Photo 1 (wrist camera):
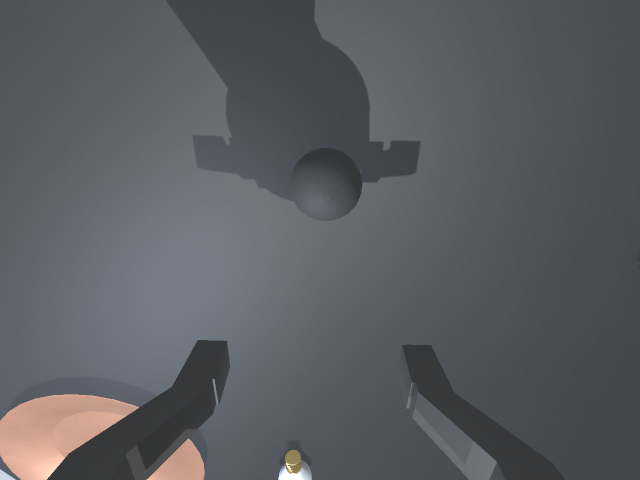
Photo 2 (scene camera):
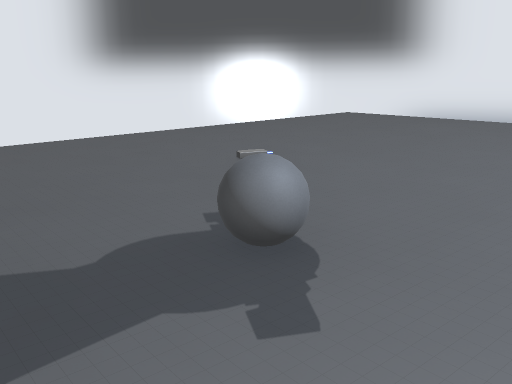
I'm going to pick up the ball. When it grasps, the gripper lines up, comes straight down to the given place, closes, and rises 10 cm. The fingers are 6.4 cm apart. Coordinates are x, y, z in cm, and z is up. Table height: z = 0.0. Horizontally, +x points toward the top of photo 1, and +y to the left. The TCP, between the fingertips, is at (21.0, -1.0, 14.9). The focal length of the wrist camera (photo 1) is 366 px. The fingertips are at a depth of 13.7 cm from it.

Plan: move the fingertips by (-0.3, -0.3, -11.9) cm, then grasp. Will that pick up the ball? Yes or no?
No
